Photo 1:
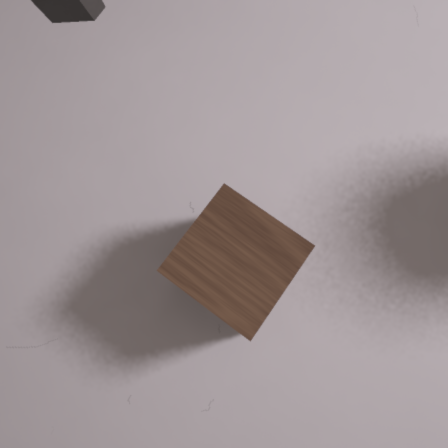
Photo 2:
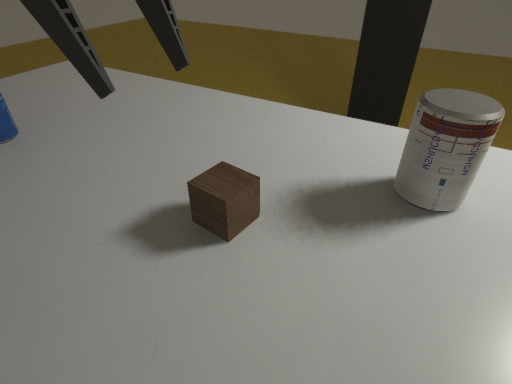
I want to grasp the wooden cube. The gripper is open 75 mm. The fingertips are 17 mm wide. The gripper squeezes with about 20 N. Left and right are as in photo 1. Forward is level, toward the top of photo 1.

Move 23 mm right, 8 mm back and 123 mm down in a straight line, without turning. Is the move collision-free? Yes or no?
No
